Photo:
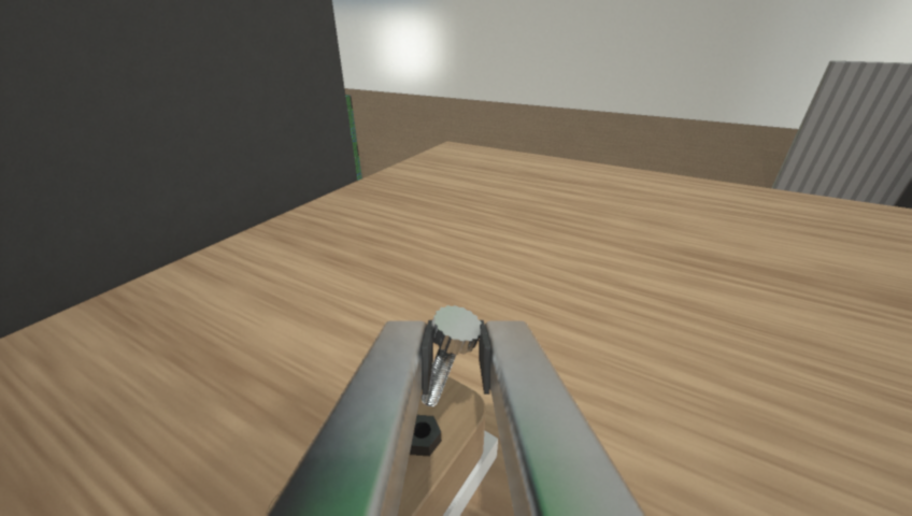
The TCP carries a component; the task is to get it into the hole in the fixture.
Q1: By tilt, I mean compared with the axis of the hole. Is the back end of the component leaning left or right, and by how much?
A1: Right, 15°

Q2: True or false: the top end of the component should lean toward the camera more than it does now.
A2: False

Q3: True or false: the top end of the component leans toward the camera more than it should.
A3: True

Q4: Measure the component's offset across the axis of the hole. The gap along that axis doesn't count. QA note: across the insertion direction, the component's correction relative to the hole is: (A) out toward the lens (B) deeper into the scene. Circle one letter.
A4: A

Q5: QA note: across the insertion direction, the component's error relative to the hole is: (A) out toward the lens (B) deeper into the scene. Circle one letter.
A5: B

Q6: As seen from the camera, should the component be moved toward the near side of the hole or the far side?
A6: near

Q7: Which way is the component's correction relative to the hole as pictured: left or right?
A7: Left
